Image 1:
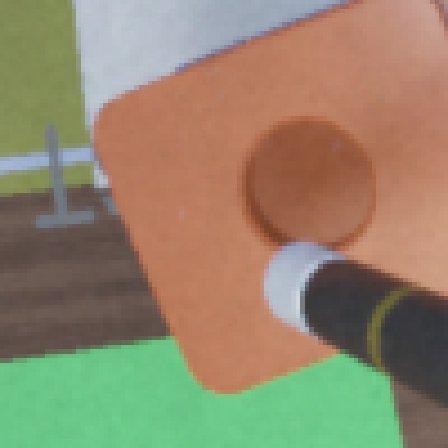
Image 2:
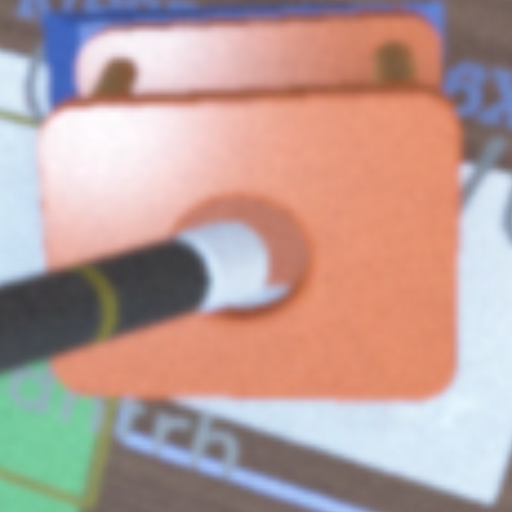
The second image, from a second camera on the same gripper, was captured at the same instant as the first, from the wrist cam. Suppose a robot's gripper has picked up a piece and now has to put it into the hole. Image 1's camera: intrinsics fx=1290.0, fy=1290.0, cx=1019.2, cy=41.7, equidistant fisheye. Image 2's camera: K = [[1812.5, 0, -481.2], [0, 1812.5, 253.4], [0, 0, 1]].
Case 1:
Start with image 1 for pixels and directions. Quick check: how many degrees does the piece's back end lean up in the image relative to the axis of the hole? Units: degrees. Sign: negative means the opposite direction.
2.2
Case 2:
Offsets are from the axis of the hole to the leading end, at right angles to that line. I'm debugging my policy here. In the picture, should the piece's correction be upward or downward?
Upward
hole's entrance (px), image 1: (306, 190)
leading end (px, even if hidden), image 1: (299, 282)
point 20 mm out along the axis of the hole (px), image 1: (277, 229)
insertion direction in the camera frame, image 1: [-0.38, -0.08, 0.92]
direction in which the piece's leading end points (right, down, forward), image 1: [-0.80, -0.02, 0.60]
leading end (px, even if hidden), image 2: (236, 259)
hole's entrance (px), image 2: (238, 260)
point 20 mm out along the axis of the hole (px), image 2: (230, 321)
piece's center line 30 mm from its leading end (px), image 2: (58, 311)
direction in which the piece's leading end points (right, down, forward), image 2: [0.80, -0.17, 0.57]
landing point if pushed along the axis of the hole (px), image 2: (243, 210)
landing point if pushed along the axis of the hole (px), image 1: (321, 242)
